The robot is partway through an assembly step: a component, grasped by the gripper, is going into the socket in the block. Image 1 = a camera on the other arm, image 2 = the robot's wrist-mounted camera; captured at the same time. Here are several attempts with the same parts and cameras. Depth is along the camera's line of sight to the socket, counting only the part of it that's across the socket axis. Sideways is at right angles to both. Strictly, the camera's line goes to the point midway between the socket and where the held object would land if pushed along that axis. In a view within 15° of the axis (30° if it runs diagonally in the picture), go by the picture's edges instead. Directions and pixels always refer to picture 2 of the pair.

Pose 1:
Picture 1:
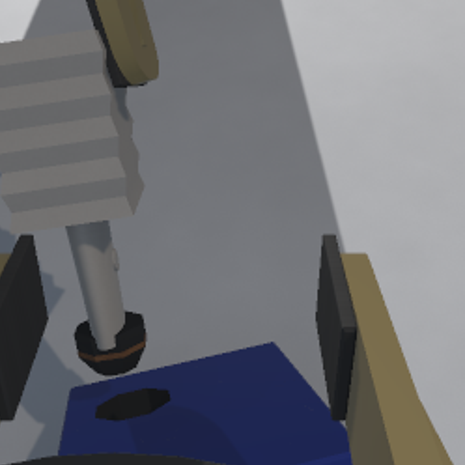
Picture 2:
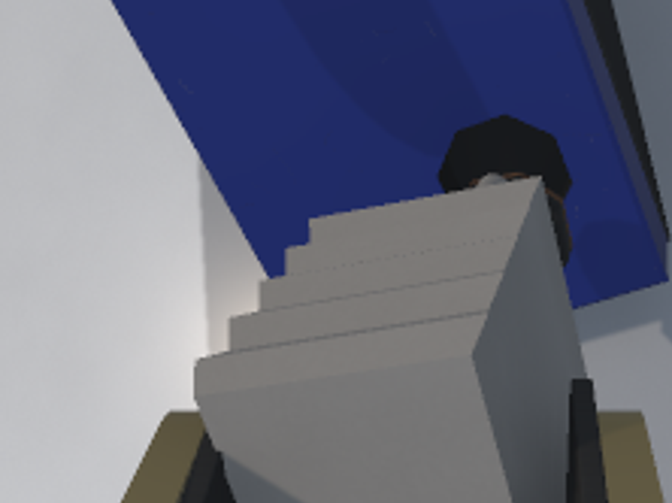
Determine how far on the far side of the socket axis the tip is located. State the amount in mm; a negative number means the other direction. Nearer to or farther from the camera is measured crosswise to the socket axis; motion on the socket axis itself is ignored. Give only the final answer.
1
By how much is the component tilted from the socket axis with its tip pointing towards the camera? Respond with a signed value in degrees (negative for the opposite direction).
-5
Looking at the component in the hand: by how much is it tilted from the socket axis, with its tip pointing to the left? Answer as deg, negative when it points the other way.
-4
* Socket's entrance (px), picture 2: [504, 179]

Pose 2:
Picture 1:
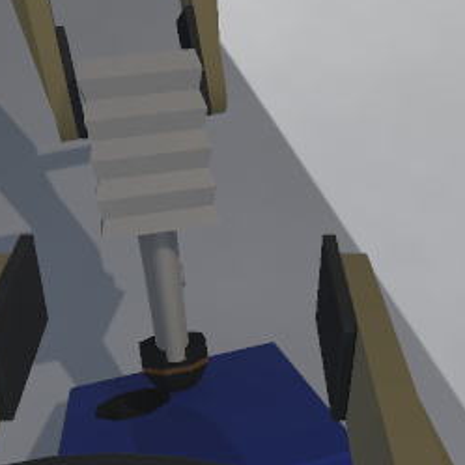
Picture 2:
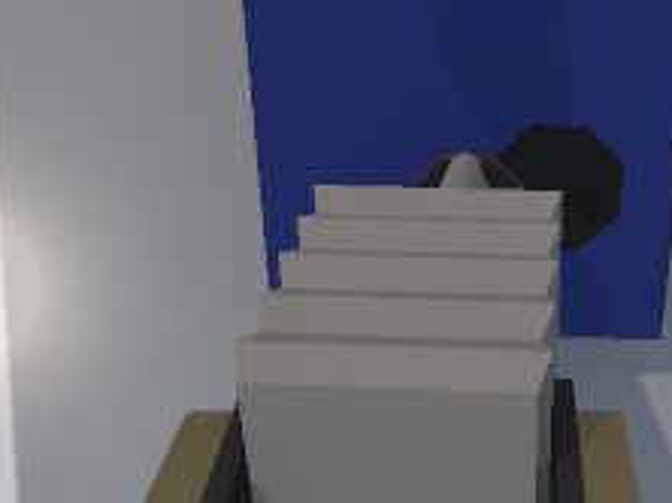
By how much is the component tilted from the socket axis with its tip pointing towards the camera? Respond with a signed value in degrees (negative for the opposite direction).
0
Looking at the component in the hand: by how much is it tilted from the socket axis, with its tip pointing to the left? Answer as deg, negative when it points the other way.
-4
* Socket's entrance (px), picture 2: [556, 189]

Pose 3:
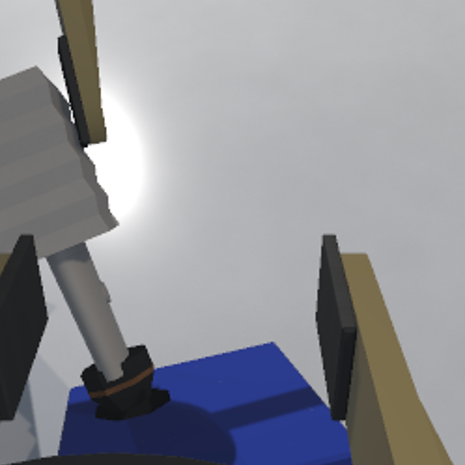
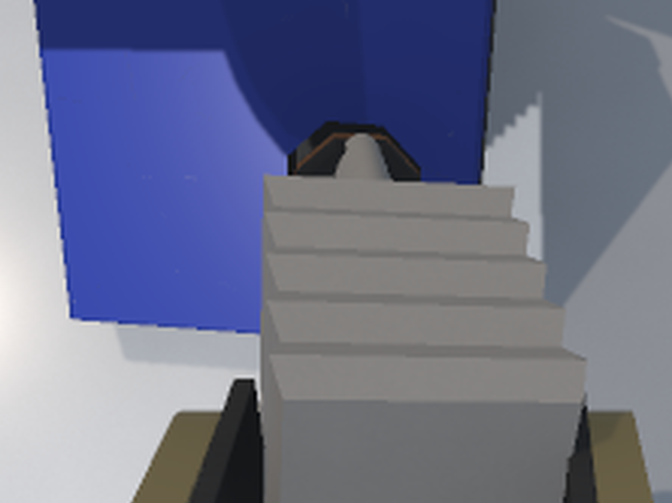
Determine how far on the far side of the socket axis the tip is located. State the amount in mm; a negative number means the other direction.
-3
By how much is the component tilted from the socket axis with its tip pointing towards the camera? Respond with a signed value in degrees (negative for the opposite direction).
2
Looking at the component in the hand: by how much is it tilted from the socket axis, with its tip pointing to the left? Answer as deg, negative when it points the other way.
12
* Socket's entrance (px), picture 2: [353, 188]
